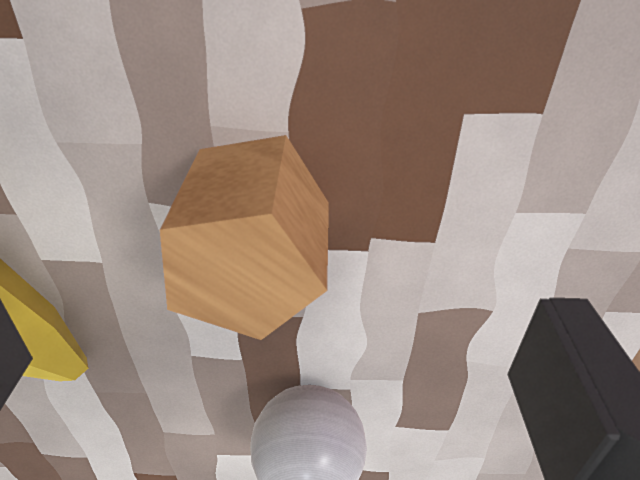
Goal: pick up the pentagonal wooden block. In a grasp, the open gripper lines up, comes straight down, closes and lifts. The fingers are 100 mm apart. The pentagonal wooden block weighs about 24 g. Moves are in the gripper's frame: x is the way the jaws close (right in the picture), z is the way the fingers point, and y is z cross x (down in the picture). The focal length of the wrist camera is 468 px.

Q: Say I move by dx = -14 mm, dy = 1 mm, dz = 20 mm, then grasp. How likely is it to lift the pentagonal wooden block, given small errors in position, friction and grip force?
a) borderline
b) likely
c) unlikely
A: a

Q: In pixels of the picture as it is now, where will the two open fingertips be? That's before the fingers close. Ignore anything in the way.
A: (2, 257) and (433, 271)
